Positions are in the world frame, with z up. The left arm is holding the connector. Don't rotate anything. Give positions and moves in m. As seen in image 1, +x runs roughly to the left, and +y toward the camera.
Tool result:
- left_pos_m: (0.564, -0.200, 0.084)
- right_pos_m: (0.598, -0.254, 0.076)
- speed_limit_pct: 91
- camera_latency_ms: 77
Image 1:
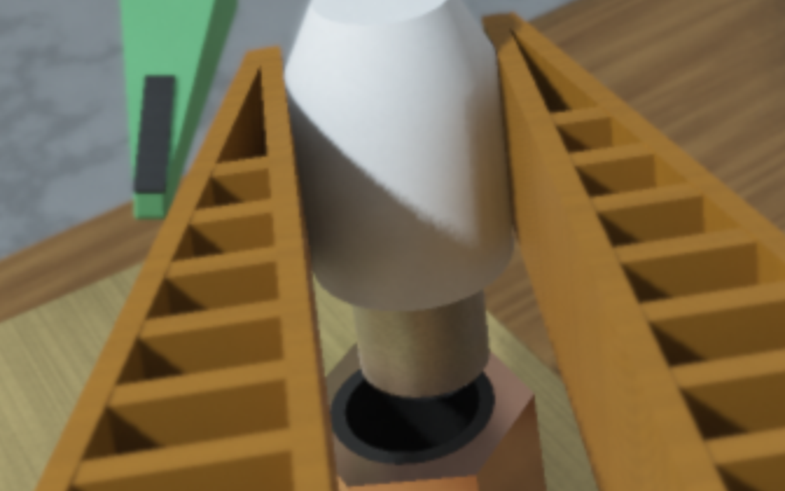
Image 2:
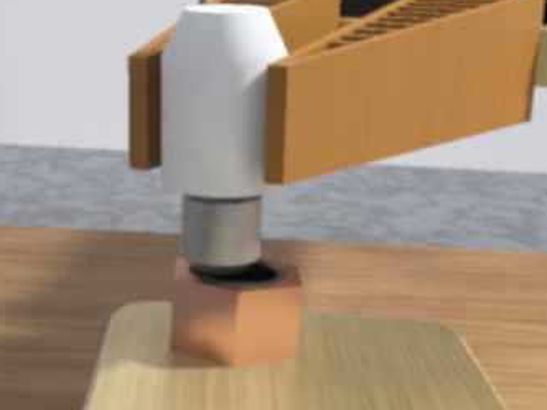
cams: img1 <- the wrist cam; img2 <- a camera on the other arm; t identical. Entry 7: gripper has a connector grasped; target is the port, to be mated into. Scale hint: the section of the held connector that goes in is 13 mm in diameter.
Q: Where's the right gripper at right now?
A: (0.598, -0.254, 0.076)
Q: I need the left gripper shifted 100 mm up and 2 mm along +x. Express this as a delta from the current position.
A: (0.002, 0.000, 0.100)
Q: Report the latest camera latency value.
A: 77 ms
